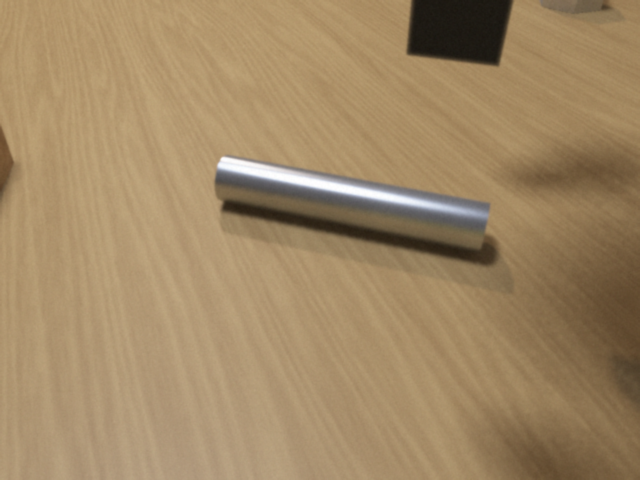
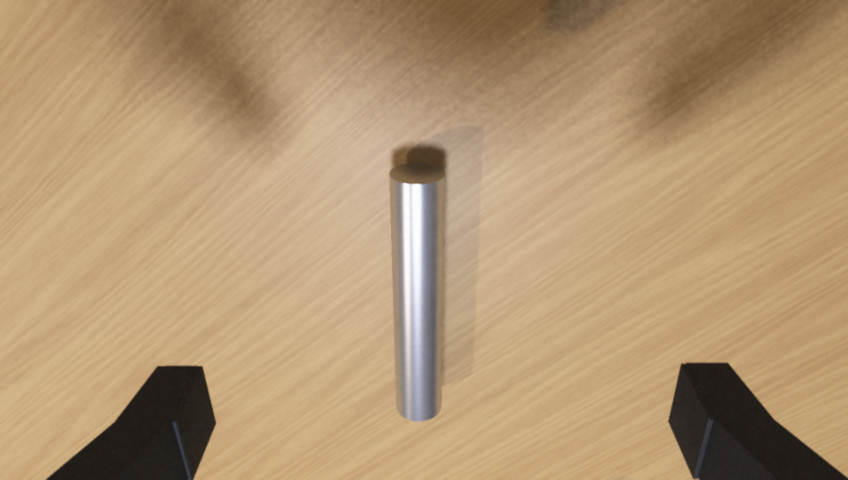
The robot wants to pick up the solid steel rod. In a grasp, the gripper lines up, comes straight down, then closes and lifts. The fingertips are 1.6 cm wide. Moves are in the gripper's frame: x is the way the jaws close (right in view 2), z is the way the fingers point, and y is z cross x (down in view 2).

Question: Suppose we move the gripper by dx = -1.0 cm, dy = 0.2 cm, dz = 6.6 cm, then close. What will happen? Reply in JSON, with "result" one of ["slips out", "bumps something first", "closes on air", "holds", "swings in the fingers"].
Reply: {"result": "closes on air"}
